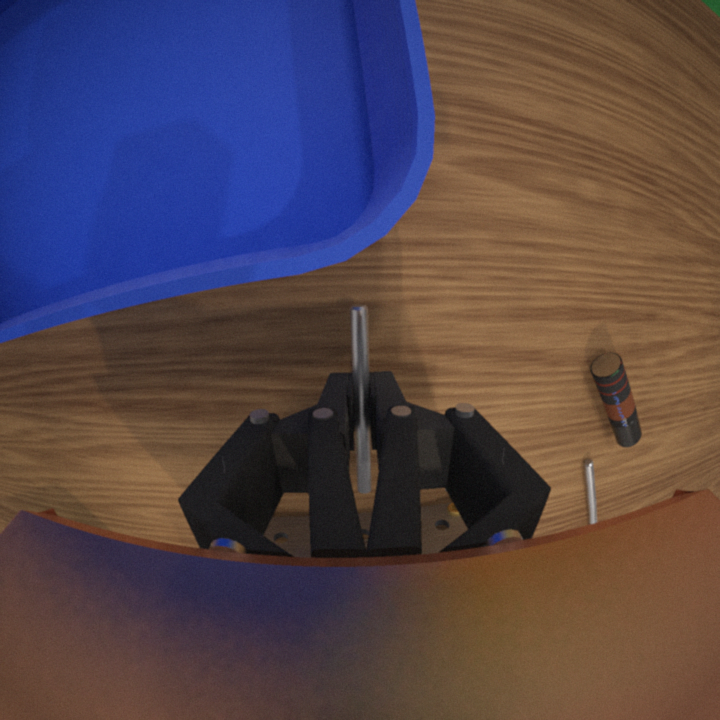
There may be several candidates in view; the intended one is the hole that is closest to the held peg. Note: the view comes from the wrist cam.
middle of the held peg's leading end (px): (364, 490)
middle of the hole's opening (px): (362, 534)
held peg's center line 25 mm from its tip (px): (362, 434)
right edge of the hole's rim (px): (370, 534)
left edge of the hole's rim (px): (354, 534)
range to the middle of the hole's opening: 14.1 cm
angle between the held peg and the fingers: 90.0°
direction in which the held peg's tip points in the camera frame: [0.03, 0.93, 0.36]
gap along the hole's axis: 19.4 mm
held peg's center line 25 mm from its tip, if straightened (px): (362, 434)
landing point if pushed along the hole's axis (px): (365, 524)

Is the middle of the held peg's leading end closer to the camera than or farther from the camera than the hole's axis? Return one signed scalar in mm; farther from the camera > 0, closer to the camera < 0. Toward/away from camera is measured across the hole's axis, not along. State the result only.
5.2

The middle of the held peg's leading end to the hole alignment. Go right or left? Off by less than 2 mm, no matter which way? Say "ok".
ok

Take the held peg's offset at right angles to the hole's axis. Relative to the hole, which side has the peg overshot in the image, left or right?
Right
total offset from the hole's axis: 5.4 mm
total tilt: 0.2°
